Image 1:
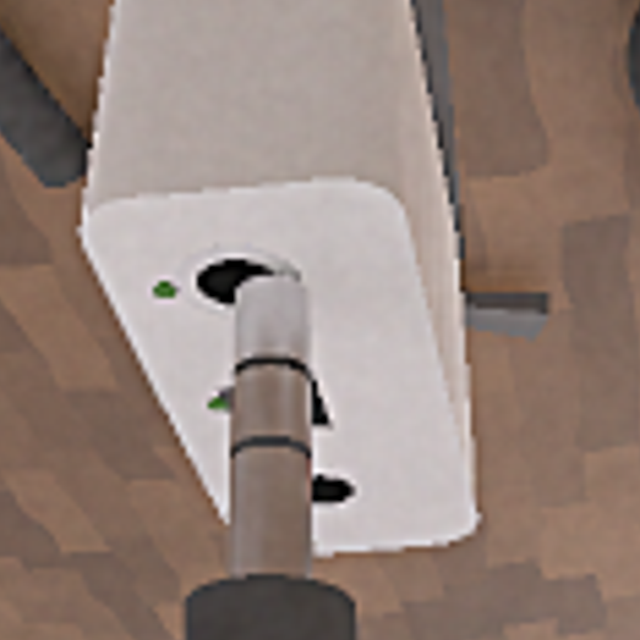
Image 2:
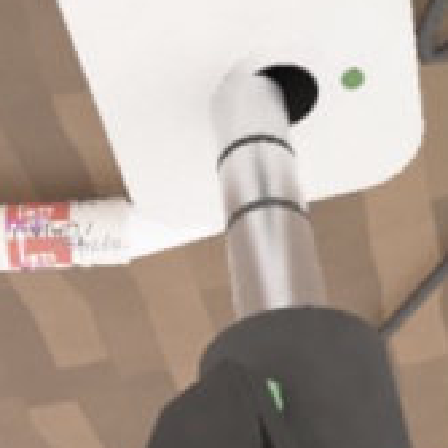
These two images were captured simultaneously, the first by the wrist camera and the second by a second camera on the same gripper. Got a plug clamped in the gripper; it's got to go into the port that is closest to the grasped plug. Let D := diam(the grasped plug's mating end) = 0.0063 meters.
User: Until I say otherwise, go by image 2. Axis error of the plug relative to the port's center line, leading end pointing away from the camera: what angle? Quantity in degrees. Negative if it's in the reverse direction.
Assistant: -1

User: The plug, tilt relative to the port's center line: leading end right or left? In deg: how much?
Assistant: right, 1°

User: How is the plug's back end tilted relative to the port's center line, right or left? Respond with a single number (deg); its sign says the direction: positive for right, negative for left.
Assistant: -1
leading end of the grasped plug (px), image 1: [272, 288]
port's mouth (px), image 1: [237, 283]
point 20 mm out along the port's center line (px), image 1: [228, 489]
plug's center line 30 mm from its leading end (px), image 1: [270, 608]
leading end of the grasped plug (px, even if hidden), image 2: [244, 98]
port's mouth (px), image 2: [278, 97]
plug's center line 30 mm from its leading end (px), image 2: [291, 368]
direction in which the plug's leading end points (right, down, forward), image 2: [0.04, -0.73, 0.69]
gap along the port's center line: 0.2 mm
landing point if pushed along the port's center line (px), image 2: [244, 97]
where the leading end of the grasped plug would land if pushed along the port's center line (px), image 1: [272, 286]
